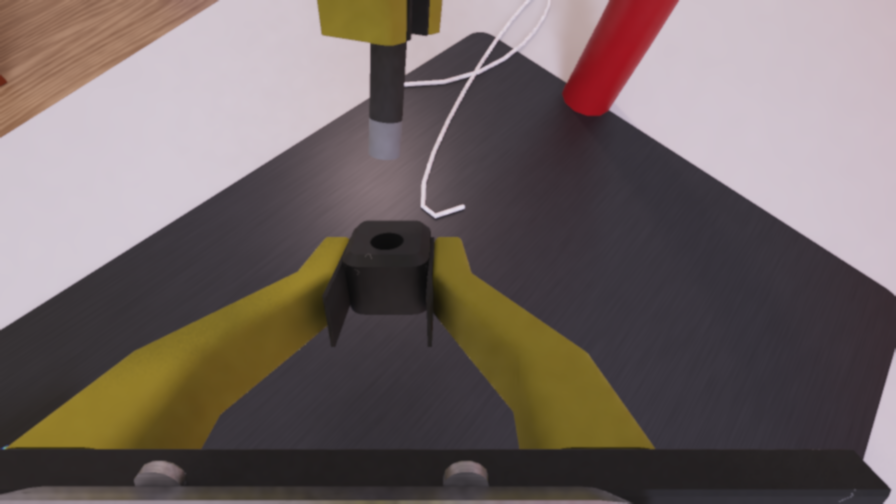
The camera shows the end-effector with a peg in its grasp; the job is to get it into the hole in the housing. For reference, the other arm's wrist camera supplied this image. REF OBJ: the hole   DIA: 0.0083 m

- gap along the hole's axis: 21.7 mm
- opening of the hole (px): (387, 241)
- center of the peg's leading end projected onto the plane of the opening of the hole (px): (391, 237)
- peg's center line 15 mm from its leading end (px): (387, 82)
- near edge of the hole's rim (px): (387, 249)
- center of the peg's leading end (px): (384, 153)
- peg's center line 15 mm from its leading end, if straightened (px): (378, 82)
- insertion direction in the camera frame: [0.00, 0.84, 0.54]
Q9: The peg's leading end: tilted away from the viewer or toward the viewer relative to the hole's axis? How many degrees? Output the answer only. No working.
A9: 2° away
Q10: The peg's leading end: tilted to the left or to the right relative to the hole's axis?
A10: left
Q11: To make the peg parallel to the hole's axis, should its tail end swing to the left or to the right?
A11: left
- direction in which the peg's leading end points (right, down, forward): [-0.12, 0.83, 0.55]
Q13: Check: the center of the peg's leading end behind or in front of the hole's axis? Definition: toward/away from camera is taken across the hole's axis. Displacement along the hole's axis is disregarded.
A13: behind
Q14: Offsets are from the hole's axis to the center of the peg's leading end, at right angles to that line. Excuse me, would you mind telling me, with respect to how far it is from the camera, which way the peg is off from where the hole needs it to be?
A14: Too far from the camera
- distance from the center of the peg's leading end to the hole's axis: 1.9 mm
